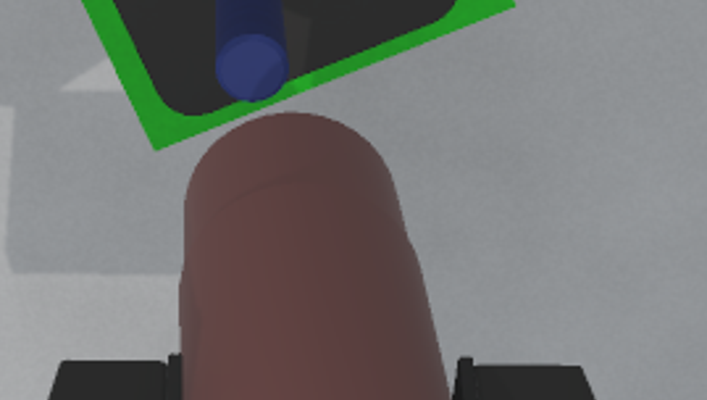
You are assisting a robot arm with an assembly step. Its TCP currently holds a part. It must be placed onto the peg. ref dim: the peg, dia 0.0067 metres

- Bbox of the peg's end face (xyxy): [221, 41, 283, 99]
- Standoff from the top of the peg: 21.0 mm
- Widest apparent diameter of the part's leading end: 213 px
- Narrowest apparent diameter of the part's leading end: 193 px
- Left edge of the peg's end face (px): (221, 72)
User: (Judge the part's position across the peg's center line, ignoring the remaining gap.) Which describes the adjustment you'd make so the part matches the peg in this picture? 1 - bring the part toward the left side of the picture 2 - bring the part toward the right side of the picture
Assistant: 1
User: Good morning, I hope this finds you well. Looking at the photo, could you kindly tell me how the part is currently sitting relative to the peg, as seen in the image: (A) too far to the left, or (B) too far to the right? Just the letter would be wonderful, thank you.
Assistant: B
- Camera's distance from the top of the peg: 16.5 cm
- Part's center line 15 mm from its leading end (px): (302, 302)
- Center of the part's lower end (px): (290, 209)
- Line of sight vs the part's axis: 26°
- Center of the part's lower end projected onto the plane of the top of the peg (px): (280, 105)
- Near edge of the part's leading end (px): (283, 111)
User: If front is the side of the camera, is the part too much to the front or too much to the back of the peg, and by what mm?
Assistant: Too much to the back, 3.7 mm.
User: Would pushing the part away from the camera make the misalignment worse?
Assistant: Yes
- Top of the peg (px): (252, 70)
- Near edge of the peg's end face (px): (250, 41)
